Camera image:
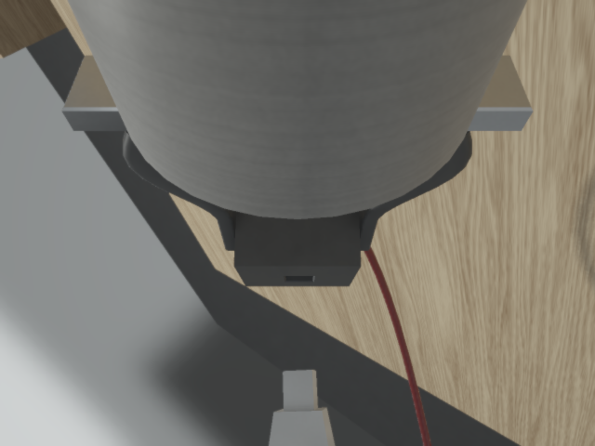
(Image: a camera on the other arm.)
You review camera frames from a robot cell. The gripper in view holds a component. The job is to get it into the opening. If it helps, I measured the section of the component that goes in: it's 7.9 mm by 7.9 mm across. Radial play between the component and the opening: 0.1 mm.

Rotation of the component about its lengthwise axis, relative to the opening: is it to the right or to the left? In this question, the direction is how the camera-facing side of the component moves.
left
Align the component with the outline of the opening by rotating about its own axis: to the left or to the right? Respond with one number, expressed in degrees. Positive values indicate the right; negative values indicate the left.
+10
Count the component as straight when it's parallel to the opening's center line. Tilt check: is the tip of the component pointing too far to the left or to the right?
left
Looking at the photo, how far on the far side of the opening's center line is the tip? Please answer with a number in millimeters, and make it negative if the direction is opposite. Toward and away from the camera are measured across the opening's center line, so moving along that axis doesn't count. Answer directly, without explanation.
-2
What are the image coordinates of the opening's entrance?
(299, 279)
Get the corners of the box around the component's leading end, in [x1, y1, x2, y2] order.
[282, 369, 315, 371]
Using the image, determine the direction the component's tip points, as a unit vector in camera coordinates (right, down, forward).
[-0.04, -0.94, 0.34]
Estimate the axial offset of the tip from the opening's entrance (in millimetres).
26 mm
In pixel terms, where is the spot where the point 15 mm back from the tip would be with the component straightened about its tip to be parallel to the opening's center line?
(299, 431)
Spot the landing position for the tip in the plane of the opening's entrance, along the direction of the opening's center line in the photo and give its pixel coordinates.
(299, 277)
